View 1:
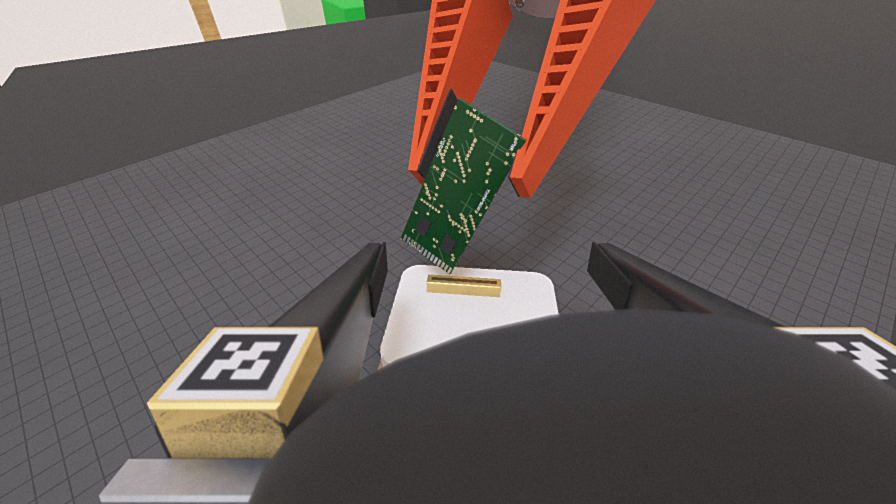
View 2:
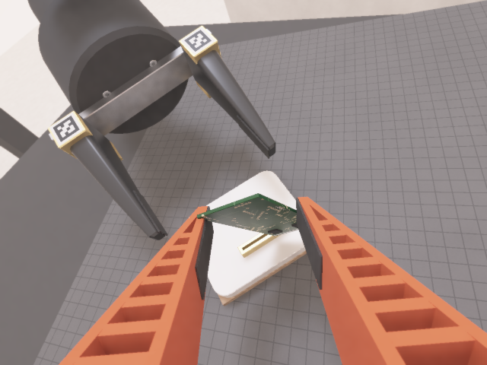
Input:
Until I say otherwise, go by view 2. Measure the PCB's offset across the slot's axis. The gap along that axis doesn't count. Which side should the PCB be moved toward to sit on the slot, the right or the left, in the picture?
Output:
left
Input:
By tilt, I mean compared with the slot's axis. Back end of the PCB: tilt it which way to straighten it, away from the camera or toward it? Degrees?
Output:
Away from the camera, 5°
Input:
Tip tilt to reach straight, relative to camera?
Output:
5° toward the camera.
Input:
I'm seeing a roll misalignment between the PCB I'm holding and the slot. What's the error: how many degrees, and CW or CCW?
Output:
25° CW
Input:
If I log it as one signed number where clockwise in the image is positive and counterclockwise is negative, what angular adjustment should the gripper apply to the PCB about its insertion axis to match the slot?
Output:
-25°
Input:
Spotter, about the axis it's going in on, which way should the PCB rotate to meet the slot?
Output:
Counterclockwise
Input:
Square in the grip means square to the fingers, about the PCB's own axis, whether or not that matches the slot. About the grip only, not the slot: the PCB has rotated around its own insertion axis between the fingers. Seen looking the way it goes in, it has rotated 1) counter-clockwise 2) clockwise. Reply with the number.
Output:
1
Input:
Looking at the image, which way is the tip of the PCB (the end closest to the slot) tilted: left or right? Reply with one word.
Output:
right
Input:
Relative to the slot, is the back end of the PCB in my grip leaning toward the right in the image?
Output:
No
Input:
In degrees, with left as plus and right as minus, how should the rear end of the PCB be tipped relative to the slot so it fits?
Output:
-22°
